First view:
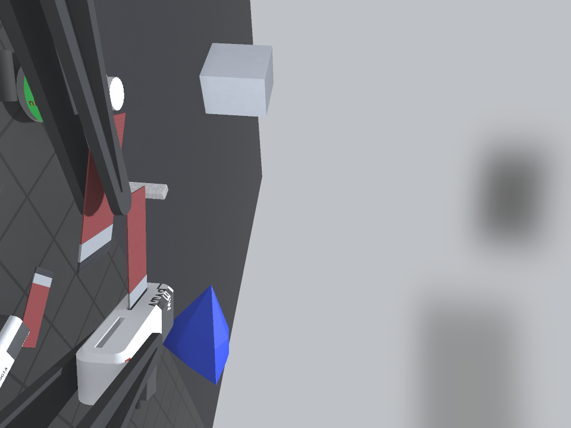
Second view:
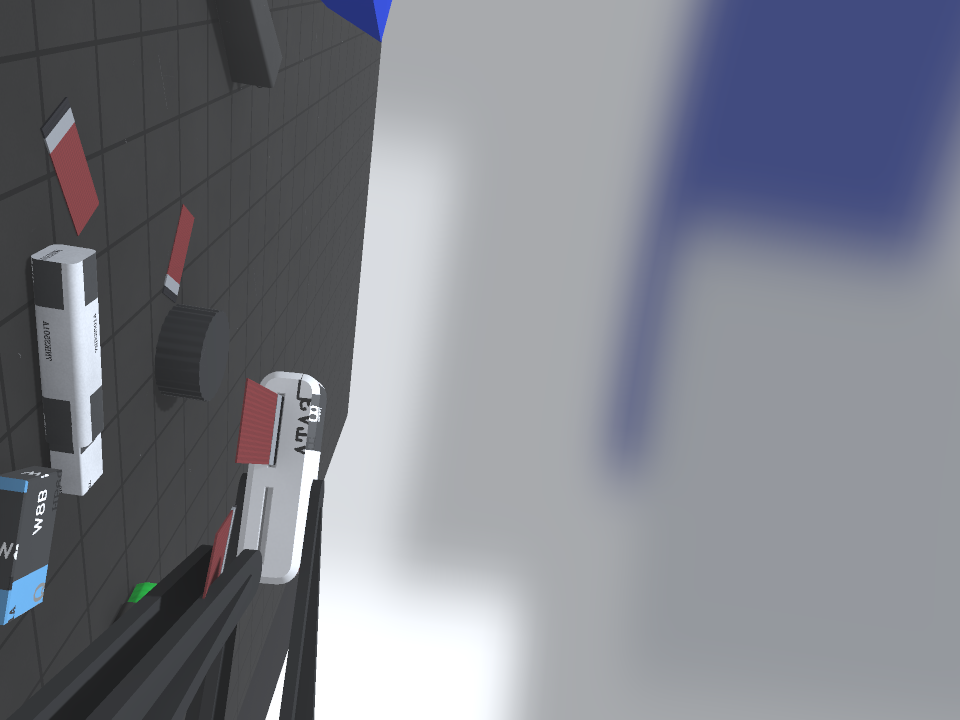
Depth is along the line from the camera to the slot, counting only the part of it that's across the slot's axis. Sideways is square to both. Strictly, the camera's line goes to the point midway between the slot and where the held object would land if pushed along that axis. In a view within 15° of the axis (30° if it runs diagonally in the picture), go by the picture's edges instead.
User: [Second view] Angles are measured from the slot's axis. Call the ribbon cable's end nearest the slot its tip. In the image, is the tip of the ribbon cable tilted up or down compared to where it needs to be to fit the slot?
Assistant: up

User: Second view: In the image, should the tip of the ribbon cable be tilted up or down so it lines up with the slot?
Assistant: down

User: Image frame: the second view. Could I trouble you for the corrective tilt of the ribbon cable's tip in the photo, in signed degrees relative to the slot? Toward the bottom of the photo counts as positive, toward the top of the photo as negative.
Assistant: +4°

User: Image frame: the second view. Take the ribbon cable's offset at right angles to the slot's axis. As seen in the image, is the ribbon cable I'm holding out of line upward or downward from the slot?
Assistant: downward

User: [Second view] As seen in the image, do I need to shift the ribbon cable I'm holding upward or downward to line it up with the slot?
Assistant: upward

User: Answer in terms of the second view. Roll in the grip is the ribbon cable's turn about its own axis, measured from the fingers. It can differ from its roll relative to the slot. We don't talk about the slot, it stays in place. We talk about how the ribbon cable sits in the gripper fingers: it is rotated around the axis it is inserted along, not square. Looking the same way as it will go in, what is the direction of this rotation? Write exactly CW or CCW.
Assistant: CW

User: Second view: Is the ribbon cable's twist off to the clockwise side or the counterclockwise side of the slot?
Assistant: clockwise

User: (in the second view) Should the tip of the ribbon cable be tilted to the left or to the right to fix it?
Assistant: The tip should be tilted to the right.

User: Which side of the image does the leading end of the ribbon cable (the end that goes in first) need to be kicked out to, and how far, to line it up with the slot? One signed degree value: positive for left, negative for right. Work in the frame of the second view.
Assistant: -9°

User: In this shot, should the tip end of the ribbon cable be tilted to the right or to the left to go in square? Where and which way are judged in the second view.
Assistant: It should be tilted to the right.

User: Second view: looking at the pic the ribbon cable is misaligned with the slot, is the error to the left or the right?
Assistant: to the left

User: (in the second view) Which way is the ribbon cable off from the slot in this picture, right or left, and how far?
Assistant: Left, 4 mm

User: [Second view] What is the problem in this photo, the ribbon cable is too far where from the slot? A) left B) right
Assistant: A
